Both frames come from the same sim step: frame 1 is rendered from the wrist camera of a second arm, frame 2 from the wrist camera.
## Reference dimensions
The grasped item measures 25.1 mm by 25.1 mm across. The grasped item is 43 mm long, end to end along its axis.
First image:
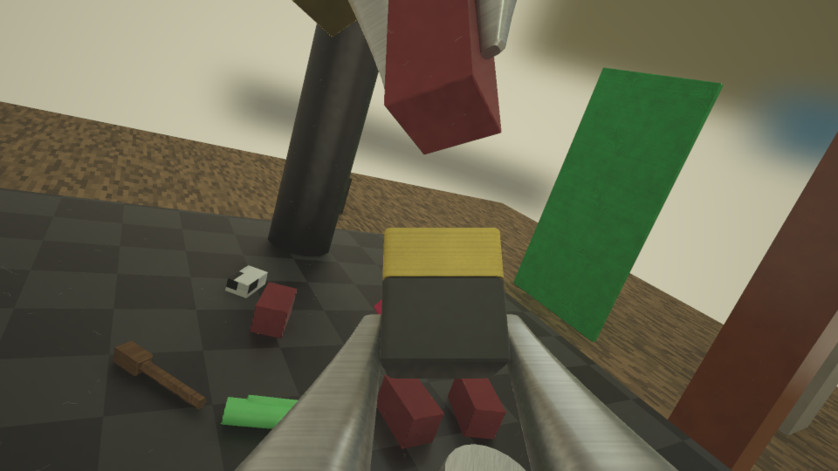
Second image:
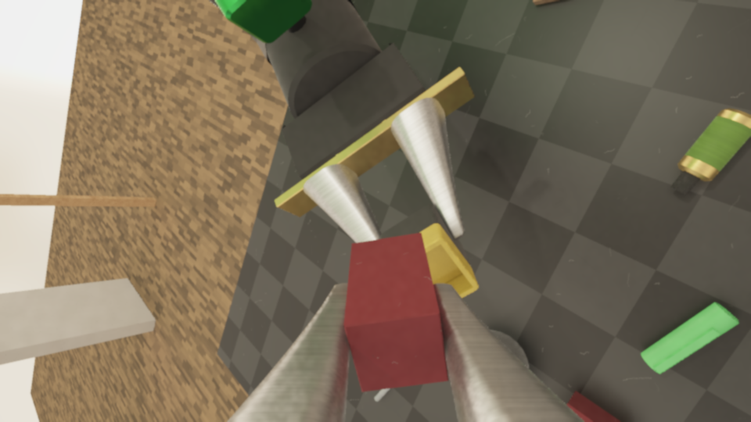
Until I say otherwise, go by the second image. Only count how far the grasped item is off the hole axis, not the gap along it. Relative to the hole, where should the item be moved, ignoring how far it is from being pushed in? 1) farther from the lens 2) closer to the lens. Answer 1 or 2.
1
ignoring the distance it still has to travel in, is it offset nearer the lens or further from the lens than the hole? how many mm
nearer the lens, 28 mm
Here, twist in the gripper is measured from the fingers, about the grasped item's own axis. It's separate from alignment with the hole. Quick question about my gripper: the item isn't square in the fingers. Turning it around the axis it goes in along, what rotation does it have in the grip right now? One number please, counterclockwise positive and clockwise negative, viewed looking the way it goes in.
10°
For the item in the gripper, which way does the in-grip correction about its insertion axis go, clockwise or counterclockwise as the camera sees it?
clockwise
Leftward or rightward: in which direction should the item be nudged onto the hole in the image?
Rightward
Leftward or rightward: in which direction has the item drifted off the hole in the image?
Leftward
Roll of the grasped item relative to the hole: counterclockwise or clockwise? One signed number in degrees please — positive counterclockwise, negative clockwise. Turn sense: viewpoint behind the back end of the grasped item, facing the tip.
-26
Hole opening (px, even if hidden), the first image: (439, 249)
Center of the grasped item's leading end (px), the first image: (445, 120)
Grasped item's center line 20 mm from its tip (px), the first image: (443, 67)
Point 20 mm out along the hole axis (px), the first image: (438, 195)
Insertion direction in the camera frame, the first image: [0.00, 0.91, -0.42]
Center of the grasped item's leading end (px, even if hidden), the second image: (391, 266)
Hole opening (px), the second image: (430, 281)
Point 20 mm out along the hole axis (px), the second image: (436, 310)
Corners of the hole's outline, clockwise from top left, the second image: (387, 276), (440, 244), (473, 287), (421, 315)
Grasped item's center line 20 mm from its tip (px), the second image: (394, 300)
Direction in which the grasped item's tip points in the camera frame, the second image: [0.00, -0.43, 0.90]
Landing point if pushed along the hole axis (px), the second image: (389, 233)
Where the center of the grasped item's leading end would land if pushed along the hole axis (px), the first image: (447, 200)
